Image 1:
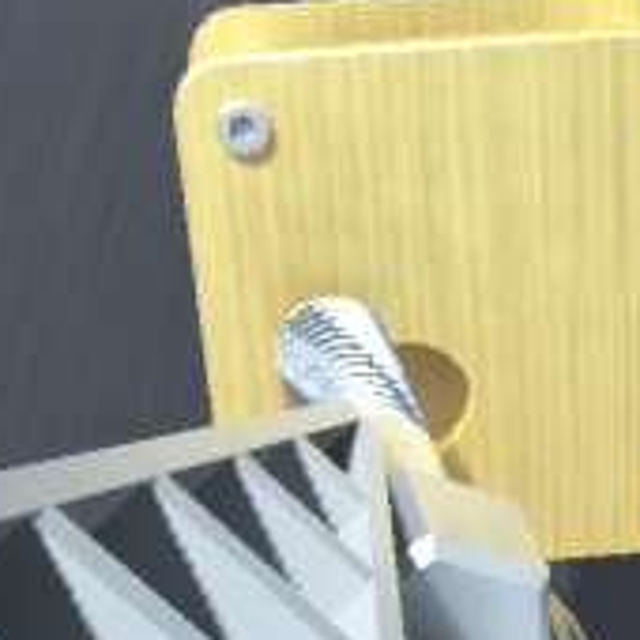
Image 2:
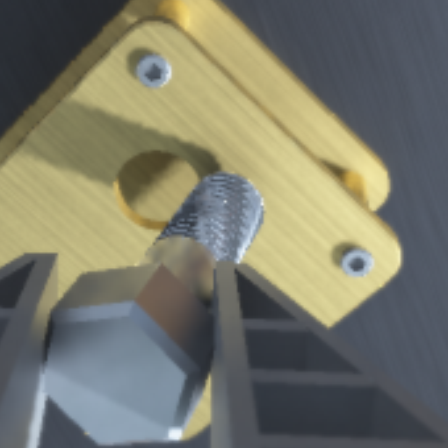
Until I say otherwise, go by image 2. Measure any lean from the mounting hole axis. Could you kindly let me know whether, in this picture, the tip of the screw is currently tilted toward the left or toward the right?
The tip is tilted toward the right.

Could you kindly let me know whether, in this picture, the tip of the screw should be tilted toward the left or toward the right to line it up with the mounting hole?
The tip should be tilted toward the left.

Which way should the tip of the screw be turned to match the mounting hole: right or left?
Left

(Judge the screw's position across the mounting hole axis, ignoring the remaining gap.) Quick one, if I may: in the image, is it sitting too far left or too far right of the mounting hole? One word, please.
right
